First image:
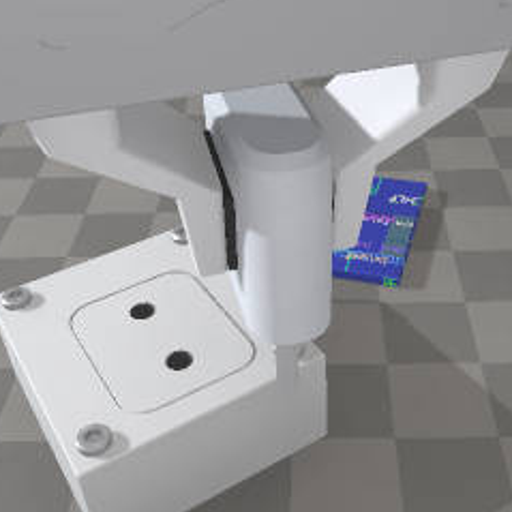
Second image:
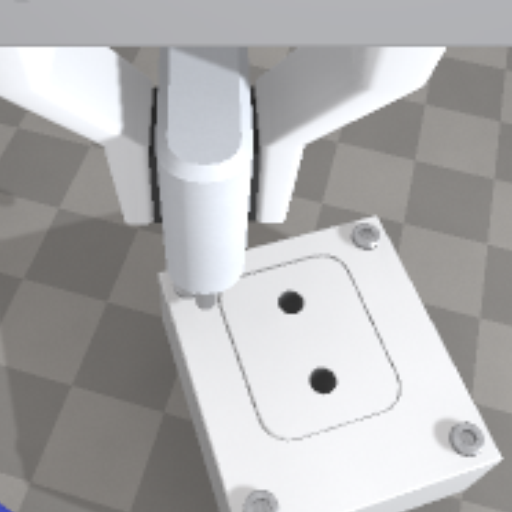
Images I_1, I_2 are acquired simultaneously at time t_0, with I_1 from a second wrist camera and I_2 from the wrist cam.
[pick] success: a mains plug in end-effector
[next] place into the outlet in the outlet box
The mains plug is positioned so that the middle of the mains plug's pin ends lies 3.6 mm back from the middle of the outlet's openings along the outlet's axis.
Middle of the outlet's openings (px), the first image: (160, 334)
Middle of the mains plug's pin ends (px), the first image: (275, 353)
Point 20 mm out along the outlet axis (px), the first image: (146, 262)
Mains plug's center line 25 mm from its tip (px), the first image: (270, 257)
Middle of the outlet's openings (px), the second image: (306, 340)
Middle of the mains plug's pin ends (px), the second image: (205, 264)
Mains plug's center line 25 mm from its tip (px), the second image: (204, 197)
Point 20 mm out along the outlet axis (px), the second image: (318, 297)
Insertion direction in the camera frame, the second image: [-0.03, 0.55, 0.83]
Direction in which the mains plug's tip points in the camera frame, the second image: [-0.02, 0.57, 0.82]
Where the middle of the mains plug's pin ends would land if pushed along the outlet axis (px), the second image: (205, 271)
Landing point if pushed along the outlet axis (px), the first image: (276, 365)
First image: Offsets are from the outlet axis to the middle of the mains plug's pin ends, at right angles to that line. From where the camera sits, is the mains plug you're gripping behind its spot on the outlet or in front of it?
In front
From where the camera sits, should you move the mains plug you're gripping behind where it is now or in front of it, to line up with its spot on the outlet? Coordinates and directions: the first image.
Behind
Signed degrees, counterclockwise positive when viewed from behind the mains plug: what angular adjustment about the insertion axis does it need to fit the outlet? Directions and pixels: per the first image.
+16
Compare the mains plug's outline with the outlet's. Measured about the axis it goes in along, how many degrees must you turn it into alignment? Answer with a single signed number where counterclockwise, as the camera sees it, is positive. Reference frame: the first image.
+16 degrees
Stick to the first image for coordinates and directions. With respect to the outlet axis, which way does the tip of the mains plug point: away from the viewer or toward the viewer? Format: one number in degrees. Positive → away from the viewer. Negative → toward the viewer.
+1
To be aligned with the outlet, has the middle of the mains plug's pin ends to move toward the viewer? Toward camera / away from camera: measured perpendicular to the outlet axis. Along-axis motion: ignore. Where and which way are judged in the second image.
Yes
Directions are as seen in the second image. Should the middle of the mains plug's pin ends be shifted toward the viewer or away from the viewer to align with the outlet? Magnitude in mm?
13 mm toward
